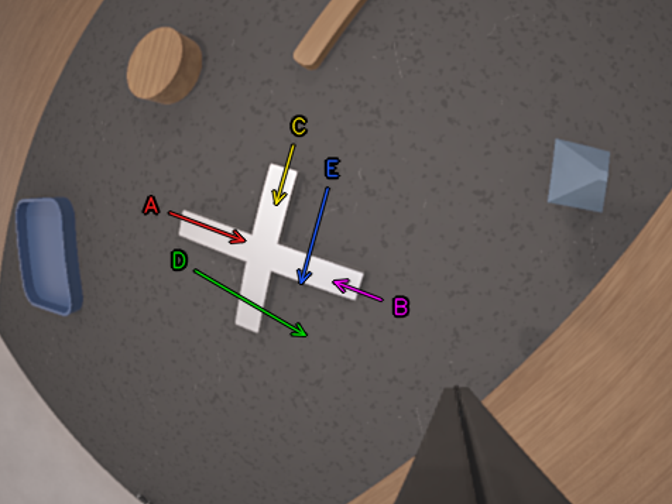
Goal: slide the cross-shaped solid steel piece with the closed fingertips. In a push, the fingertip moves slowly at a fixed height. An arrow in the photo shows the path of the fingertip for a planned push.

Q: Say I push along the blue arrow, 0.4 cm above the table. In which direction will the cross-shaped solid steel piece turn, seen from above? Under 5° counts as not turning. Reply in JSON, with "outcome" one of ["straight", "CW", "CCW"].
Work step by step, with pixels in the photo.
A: The push goes from [327, 188] to [301, 282].
In the photo, it goes mostly down.
The center of mass is at [264, 251].
The push's line passes right of the center of mass.
Pushing down, right of the center of mass, turns it clockwise.
Answer: {"outcome": "CW"}
